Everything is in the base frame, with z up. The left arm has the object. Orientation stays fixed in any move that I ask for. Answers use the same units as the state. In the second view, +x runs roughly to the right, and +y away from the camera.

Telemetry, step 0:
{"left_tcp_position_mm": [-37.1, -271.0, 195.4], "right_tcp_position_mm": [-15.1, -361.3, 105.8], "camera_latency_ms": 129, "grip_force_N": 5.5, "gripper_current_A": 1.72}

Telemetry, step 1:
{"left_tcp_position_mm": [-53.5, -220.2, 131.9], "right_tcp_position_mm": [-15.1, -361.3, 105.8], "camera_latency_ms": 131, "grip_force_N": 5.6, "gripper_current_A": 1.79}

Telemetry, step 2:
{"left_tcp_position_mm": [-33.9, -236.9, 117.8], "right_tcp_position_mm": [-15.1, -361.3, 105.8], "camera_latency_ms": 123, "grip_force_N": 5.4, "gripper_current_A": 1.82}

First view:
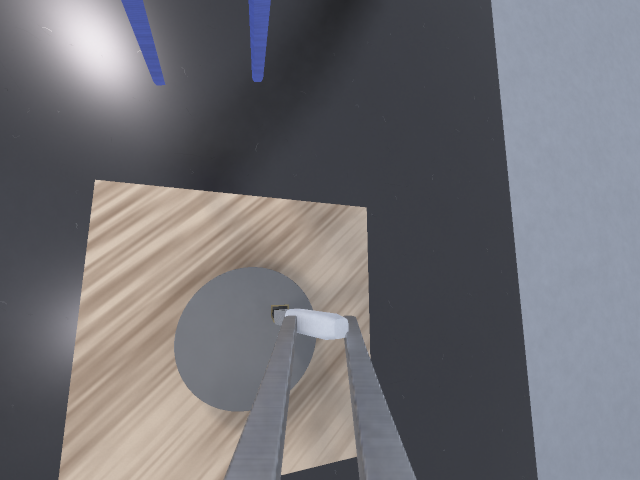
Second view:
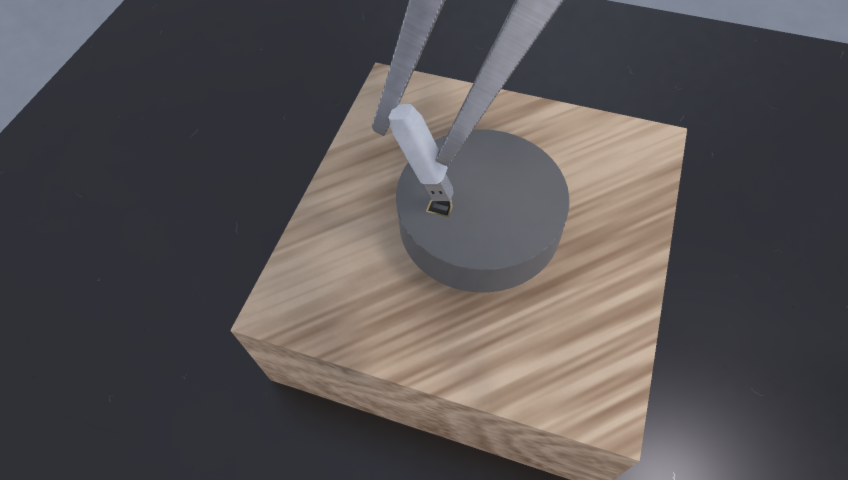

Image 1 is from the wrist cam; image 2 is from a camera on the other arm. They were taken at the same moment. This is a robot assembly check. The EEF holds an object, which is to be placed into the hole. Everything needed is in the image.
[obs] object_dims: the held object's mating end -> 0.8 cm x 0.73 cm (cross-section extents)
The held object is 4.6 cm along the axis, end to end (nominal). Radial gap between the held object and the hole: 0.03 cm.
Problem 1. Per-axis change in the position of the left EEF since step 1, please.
[19.6, -16.7, -14.1]
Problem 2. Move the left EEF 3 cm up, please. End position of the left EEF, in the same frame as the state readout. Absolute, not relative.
[-33.9, -236.9, 147.8]
